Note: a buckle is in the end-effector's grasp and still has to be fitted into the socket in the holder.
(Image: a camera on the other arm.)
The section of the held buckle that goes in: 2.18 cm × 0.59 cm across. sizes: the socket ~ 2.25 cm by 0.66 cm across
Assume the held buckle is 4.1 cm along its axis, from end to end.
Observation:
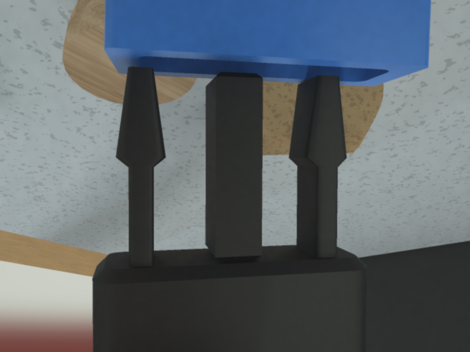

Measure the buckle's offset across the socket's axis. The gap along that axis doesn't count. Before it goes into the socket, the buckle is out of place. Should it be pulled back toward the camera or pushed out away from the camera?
Pulled back
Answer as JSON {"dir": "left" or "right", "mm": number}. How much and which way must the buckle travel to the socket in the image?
{"dir": "right", "mm": 2.8}
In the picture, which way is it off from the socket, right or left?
left
